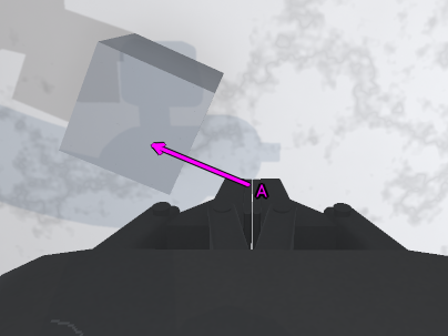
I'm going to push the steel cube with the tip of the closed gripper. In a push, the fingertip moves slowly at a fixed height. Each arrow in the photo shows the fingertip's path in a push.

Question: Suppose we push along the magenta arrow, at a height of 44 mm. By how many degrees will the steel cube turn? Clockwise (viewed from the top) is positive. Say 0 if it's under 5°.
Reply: 33
